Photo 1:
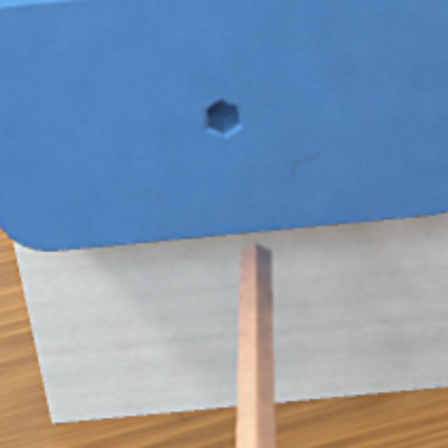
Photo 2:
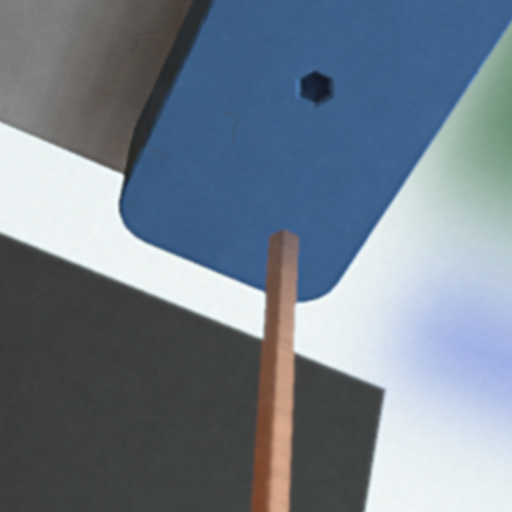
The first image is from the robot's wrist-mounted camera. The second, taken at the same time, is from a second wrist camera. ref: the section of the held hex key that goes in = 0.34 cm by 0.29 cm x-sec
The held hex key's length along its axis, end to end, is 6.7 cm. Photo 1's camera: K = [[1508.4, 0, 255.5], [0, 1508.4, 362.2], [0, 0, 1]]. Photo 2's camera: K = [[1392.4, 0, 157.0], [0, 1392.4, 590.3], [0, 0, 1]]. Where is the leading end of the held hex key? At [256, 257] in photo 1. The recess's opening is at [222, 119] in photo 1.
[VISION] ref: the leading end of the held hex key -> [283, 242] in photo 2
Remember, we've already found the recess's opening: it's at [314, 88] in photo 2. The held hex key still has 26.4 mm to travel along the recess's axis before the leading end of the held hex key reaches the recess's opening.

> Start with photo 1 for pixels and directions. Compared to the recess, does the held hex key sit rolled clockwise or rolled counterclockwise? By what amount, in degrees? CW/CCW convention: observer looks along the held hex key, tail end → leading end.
5° clockwise

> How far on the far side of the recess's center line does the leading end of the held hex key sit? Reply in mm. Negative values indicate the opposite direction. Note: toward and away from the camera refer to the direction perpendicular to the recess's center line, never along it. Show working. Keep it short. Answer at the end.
Photo 1: leading end at [256, 257], recess at [222, 119]
Photo 2: leading end at [283, 242], recess at [314, 88]
Let g be the gap along the axis, d the offset away from photo 1's camera, and s the offset to the right in photo 1
s ≈ 2.5 mm
In photo 1 it looks 12.8 mm out along the axis: 0.45 g + 0.89 d - 0.02 s = 12.8
In photo 2 it looks 14.5 mm out along the axis: 0.49 g - 0.39 d + 0.77 s = 14.5
Solving: g = 26.5 mm, d = 1.0 mm
Answer: 1.0

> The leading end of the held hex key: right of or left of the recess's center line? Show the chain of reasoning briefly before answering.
Leading end at [256, 257], recess at [222, 119]
Gap along the axis ≈ 26.4 mm
Pushed straight in, it lands at [246, 127]
Its miss has a component of 23.5 px right
Scale that way ≈ 9.37 px/mm
Offset = 23.5 / 9.37 = 2.5 mm
Answer: right

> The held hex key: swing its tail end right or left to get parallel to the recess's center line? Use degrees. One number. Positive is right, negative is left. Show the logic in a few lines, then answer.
Leading end at [256, 257]
20 mm back along its center line: [256, 387]
If it were straight, that would be at [265, 386]
The difference has a component of 9.1 px left
At about 12.19 px/mm, that's 9.1 / 12.19 = 0.7 mm
Its tail end leans asin(0.7 / 20) = 2° that way, so its leading end points right
Answer: 2

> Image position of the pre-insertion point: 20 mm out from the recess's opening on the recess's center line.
[226, 214]

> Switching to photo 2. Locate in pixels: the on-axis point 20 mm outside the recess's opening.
[308, 191]

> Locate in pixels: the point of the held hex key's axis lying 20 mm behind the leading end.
[277, 368]

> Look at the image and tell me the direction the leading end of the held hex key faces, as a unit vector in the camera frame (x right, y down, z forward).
[0.09, -0.74, 0.67]

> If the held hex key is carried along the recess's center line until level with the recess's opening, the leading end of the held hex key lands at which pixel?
[294, 102]

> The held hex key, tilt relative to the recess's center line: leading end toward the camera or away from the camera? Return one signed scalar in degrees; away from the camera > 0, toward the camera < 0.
2

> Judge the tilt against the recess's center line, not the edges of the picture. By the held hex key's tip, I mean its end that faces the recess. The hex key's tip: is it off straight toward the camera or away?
Away, by 2°.
